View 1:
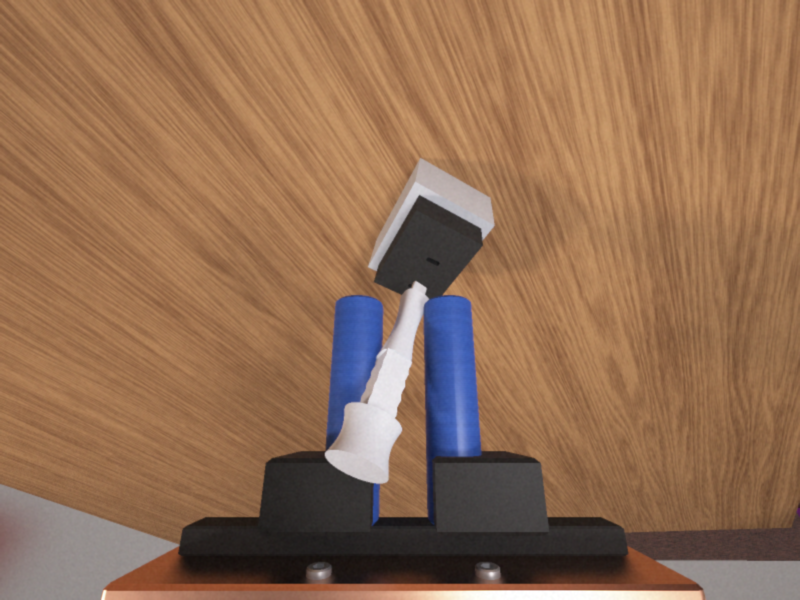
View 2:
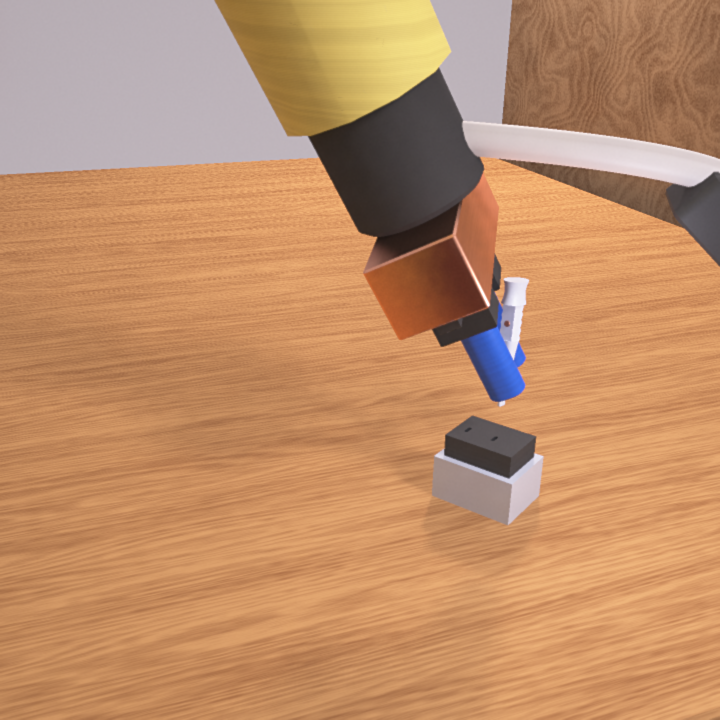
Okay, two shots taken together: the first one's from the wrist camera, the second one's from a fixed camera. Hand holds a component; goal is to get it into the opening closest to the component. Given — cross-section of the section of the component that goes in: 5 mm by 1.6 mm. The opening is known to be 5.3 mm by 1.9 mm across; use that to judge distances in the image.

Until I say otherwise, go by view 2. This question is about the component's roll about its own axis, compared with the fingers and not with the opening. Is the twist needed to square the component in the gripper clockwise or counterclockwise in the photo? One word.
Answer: counterclockwise

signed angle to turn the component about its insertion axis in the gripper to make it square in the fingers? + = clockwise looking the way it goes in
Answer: -32°

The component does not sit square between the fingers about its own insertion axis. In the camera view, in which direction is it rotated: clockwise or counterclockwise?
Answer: Clockwise

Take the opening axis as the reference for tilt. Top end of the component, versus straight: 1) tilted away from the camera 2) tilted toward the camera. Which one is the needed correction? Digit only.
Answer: 2

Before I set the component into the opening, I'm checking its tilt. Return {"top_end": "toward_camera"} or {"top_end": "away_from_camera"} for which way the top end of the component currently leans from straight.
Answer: {"top_end": "away_from_camera"}

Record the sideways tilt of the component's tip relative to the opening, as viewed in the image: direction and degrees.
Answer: Left, 2°

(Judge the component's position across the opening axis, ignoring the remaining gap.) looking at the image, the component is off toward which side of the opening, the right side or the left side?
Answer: the right side

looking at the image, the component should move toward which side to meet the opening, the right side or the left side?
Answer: the left side

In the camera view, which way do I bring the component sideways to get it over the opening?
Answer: To the left

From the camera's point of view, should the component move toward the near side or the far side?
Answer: Toward the near side.

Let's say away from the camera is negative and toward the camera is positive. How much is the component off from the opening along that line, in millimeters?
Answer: -3.6 mm

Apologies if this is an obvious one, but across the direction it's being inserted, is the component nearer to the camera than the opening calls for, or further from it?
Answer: further
